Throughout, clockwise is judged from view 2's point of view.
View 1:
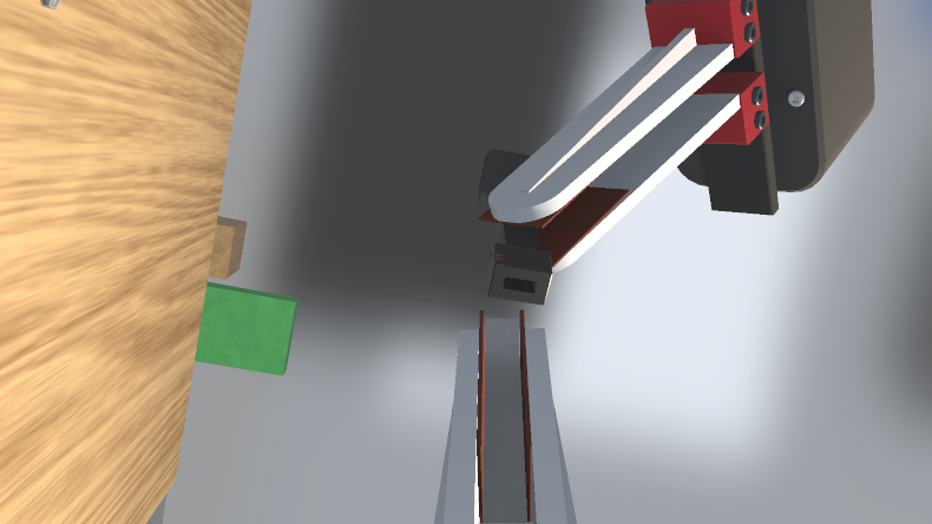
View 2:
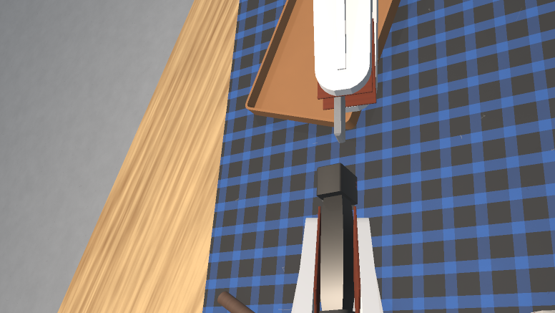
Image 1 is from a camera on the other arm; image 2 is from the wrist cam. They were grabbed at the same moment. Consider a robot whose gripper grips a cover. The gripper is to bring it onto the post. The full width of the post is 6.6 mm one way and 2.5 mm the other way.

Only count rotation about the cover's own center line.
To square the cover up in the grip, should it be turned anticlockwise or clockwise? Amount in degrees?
26° clockwise

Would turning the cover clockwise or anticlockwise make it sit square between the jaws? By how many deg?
26° clockwise
